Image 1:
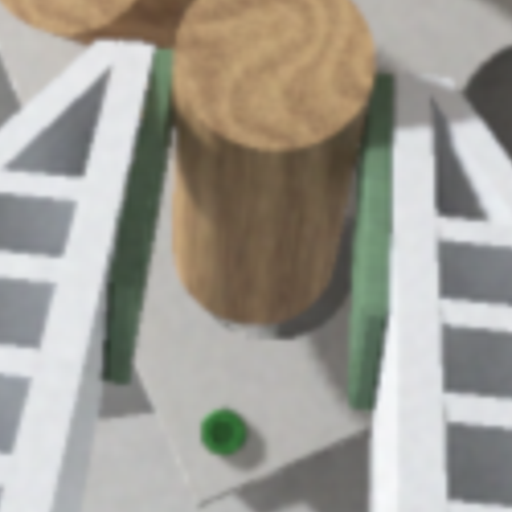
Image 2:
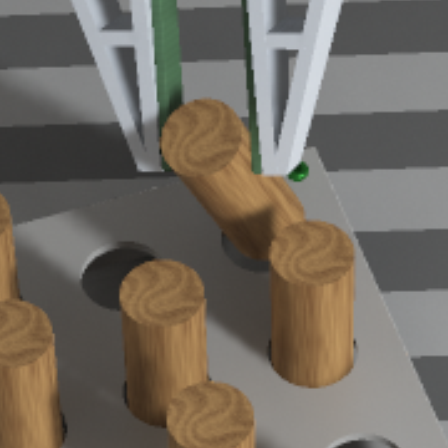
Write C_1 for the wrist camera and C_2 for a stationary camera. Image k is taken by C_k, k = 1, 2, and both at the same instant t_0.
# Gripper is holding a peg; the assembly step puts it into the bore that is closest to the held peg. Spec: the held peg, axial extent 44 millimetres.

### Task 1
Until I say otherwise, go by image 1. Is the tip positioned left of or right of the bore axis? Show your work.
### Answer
Tip at (254, 247), bore at (272, 253)
Gap along the axis ≈ 5.5 mm
Pushed straight in, it lands at (266, 248)
Its miss has a component of 6.3 px left
Scale that way ≈ 10.42 px/mm
Offset = 6.3 / 10.42 = 0.6 mm
So: left
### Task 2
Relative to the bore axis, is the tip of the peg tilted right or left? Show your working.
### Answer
Tip at (254, 247)
30 mm back along its center line: (267, 125)
If it were straight, that would be at (179, 242)
The difference has a component of 82.0 px right
At about 12.27 px/mm, that's 82.0 / 12.27 = 6.7 mm
Its back end leans asin(6.7 / 30) = 13° that way, so its tip points left
So: left
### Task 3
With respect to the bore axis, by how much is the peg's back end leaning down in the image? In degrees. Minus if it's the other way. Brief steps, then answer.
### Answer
Tip at (254, 247)
30 mm back along its center line: (267, 125)
If it were straight, that would be at (179, 242)
The difference has a component of 118.0 px up in the image
At about 12.54 px/mm, that's 118.0 / 12.54 = 9.4 mm
Its back end leans asin(9.4 / 30) = 18° that way, so its tip points down in the image
So: -18
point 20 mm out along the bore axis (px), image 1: (227, 251)
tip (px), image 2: (266, 222)
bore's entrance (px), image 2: (264, 238)
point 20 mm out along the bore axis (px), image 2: (263, 172)
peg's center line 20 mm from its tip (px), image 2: (237, 185)
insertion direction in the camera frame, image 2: [0.07, 0.66, 0.75]
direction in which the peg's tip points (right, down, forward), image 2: [0.34, 0.39, 0.86]
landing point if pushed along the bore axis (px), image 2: (267, 240)
